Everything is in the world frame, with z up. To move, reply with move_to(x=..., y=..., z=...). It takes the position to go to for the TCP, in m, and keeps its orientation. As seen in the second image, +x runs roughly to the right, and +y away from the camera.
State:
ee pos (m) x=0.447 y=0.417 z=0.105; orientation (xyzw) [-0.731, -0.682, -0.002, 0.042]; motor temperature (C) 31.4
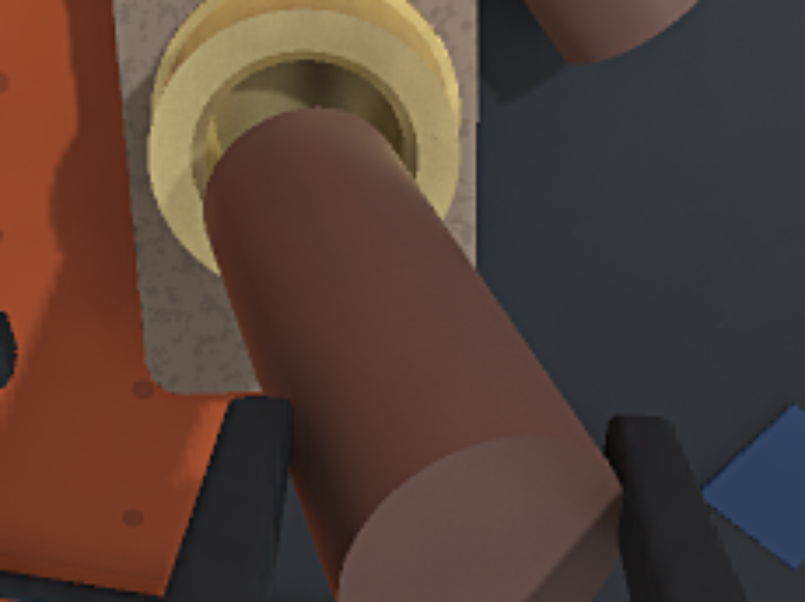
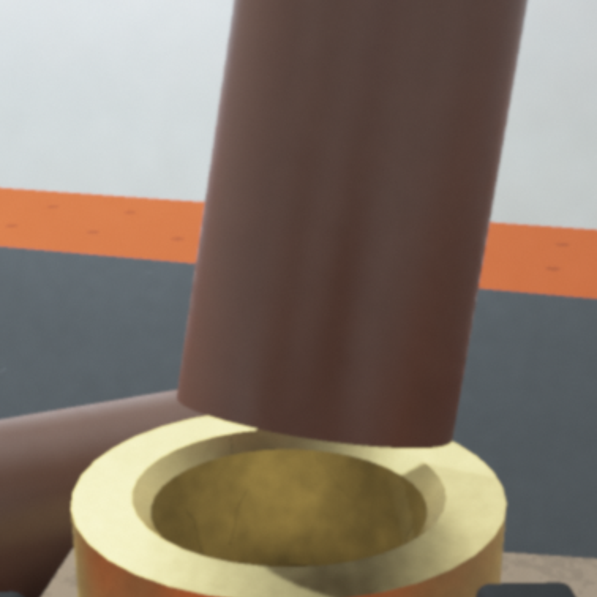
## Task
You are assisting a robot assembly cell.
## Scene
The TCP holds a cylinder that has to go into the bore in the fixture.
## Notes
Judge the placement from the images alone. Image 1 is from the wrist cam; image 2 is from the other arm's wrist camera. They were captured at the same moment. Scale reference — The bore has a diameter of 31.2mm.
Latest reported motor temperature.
31.4 C
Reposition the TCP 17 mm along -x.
move_to(x=0.430, y=0.417, z=0.105)
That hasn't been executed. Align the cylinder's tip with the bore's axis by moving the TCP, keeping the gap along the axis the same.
move_to(x=0.444, y=0.417, z=0.105)
